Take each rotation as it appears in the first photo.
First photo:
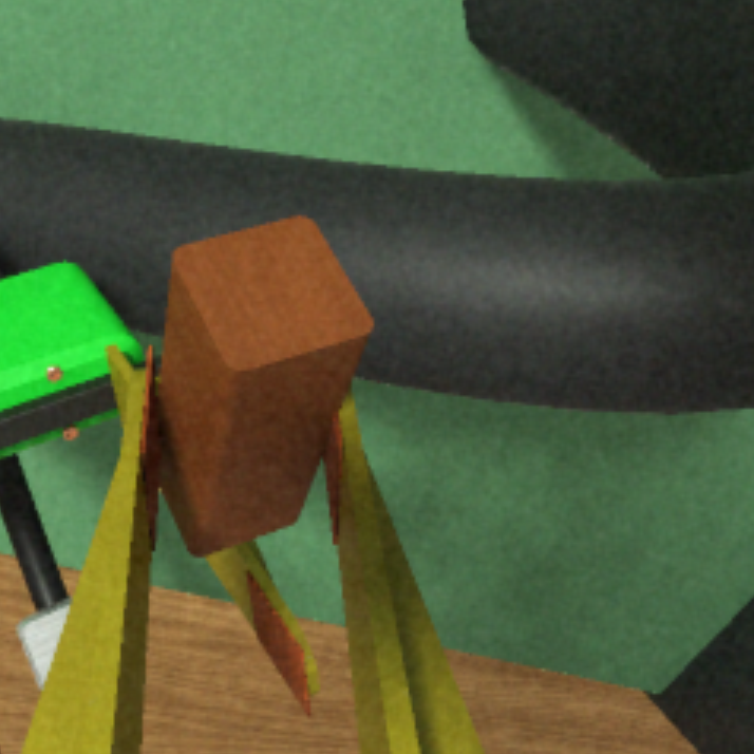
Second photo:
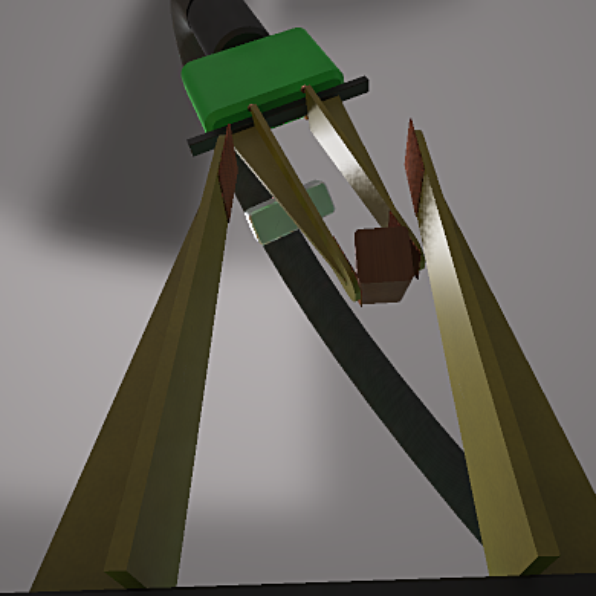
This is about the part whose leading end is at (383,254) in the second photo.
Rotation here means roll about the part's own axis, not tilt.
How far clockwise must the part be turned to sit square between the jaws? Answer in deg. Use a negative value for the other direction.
+22
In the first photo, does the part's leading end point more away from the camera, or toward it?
Away
